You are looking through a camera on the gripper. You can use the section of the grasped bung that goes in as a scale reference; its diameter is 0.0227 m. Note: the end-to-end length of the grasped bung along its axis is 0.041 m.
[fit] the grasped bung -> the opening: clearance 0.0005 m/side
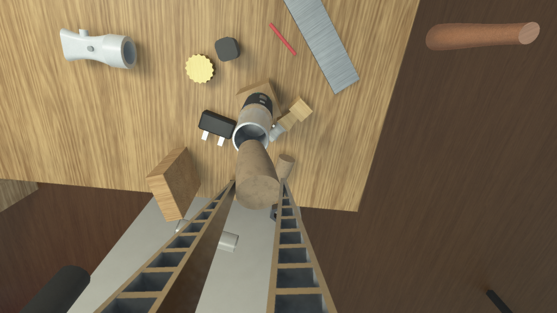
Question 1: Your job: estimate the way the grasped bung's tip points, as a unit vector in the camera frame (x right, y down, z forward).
[-0.18, -0.56, 0.81]
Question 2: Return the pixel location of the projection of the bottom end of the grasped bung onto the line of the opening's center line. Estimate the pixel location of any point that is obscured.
(248, 150)
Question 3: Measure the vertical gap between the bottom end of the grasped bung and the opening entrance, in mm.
20 mm
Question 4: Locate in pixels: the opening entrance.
(250, 140)
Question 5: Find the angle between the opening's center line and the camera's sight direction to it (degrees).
21°
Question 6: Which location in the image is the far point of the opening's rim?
(247, 154)
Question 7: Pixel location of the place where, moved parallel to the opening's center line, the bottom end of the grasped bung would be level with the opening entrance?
(253, 140)
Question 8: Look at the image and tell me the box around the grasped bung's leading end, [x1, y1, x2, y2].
[238, 139, 264, 161]
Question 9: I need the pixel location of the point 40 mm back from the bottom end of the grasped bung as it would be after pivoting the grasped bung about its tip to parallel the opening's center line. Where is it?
(245, 180)
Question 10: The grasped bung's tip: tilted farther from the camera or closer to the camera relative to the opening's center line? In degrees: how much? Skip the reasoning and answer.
Closer, 9°
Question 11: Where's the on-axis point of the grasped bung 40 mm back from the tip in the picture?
(258, 192)
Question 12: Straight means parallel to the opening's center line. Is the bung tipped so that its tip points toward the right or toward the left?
Its tip points toward the left.
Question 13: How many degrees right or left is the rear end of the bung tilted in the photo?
12° right.
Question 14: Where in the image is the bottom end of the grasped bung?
(251, 150)
